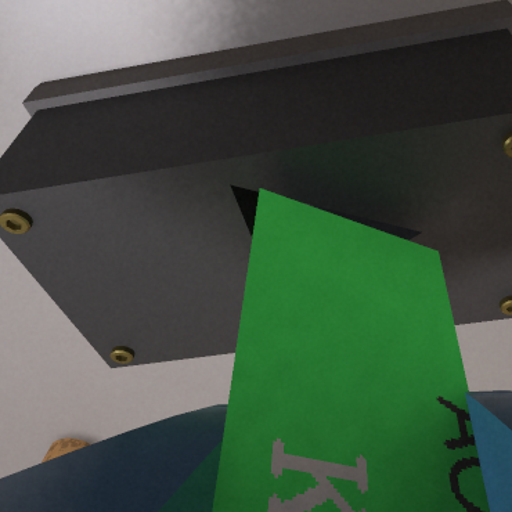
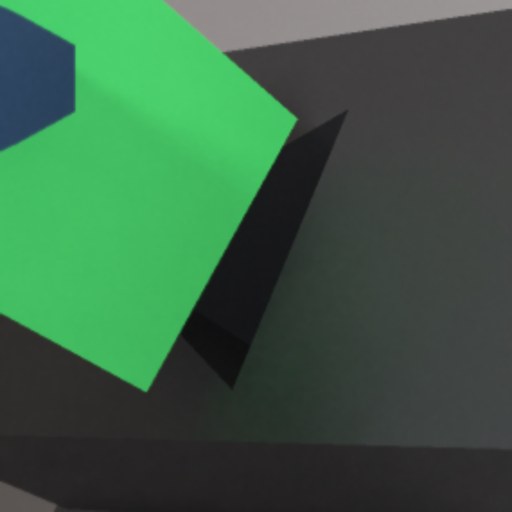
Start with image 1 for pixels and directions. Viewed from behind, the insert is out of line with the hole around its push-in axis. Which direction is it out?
Clockwise
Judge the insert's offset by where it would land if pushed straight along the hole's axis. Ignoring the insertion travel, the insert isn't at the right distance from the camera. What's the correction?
Move it farther from the camera.
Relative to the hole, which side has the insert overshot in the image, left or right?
Right
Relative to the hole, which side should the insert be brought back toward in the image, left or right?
Left
